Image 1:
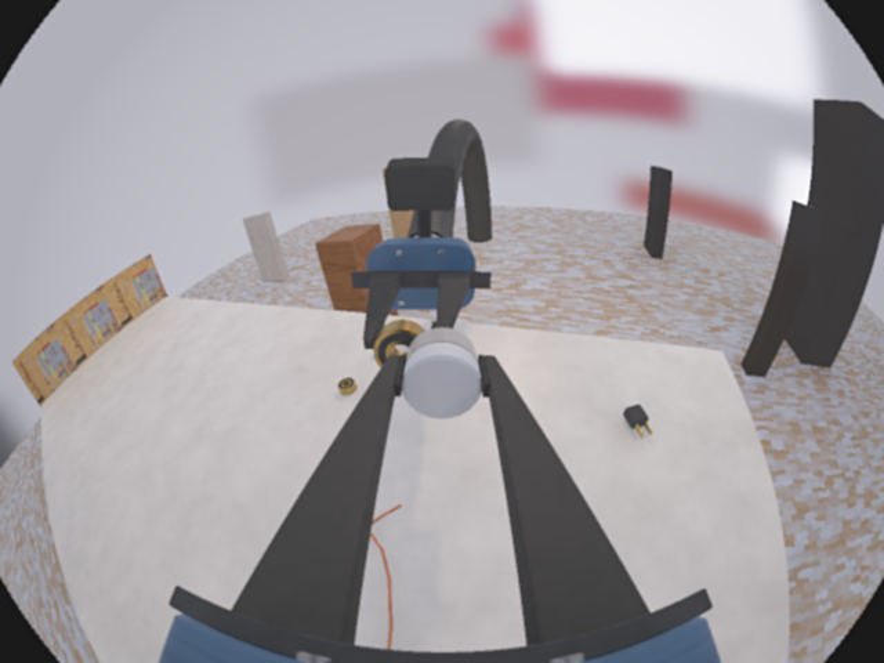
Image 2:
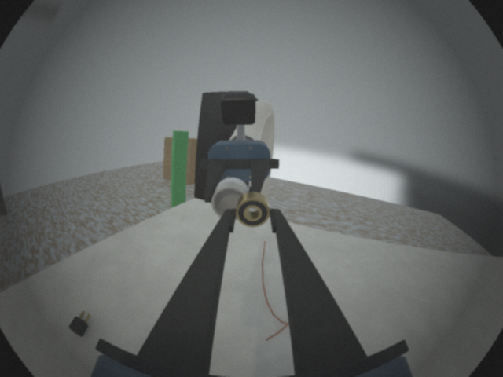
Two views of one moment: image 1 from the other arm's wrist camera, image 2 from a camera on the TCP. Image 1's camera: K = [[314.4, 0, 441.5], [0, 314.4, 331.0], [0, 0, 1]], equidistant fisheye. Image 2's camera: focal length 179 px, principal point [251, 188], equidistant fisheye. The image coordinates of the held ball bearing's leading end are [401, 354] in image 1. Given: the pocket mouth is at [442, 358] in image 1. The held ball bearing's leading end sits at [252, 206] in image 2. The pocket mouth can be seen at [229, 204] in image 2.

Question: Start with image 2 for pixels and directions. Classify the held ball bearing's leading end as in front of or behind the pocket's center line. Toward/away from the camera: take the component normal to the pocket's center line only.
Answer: in front
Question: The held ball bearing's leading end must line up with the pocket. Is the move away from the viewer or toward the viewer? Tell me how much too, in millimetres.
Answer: away, 2.5 mm
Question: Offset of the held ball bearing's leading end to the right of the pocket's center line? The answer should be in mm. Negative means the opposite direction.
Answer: +18.7
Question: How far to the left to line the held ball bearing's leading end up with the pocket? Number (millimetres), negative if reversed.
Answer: +18.7
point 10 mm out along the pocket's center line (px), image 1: [442, 348]
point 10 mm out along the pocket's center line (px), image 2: [228, 210]
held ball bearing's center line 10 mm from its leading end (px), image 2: [252, 212]
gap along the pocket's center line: 3.2 mm
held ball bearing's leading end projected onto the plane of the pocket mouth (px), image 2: [252, 204]
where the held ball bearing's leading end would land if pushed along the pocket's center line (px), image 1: [400, 358]
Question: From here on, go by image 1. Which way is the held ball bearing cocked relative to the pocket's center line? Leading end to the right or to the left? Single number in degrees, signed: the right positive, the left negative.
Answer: -0.5
